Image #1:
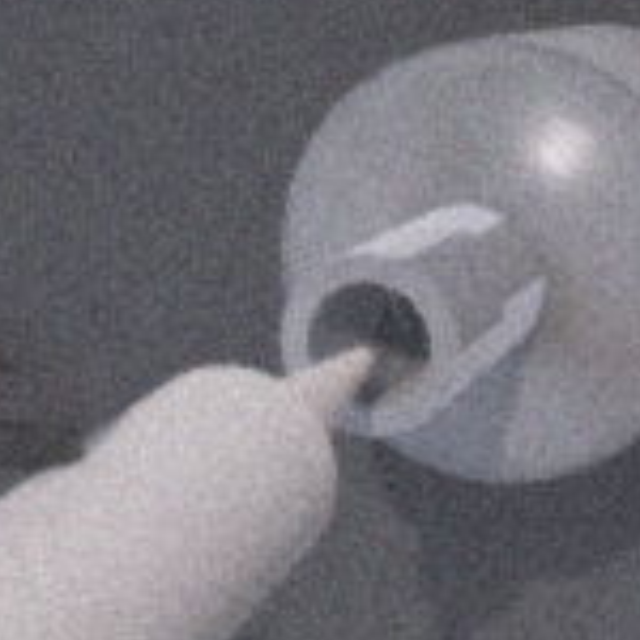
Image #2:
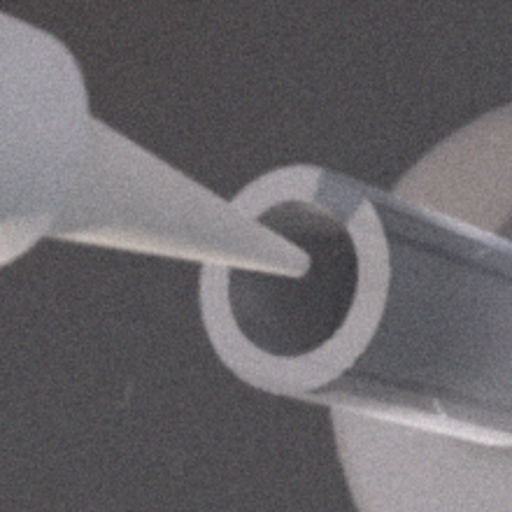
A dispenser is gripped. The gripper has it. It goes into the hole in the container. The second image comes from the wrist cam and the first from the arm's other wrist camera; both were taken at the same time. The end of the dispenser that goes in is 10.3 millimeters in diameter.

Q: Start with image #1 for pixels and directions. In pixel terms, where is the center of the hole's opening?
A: x=368, y=345
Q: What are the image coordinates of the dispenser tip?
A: x=362, y=358
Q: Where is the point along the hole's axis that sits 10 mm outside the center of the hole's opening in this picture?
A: x=333, y=368
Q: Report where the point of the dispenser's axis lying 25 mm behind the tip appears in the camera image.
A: x=277, y=432
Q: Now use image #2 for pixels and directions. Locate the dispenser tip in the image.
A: x=299, y=263
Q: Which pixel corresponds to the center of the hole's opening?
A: x=291, y=277
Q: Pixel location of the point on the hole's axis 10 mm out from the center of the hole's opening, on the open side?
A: x=217, y=254
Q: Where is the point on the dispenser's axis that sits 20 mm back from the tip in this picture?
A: x=139, y=202
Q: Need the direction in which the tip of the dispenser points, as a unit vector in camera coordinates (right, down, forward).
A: [0.66, 0.35, 0.66]
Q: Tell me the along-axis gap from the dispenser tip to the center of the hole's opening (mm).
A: 0
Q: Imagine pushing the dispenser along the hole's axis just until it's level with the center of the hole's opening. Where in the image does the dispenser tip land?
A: x=300, y=264
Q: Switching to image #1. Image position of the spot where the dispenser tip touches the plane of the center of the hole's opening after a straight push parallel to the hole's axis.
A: x=363, y=357
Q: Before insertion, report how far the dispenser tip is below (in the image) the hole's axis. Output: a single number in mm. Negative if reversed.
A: 1
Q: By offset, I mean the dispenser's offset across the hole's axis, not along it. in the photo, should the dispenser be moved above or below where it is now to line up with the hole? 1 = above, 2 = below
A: 1
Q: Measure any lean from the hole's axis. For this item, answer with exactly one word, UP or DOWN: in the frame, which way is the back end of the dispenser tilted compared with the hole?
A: DOWN
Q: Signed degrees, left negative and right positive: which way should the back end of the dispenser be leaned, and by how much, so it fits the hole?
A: -2.2°
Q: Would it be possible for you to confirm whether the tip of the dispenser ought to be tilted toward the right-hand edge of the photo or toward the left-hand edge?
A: It ought to be tilted toward the right-hand edge.
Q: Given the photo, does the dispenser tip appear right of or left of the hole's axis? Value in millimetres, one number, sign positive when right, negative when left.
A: 0
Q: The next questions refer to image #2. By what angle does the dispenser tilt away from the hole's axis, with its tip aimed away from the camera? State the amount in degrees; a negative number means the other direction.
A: -2.1
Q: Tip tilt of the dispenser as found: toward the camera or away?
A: As found, the tip is tilted 2.1° toward the camera.
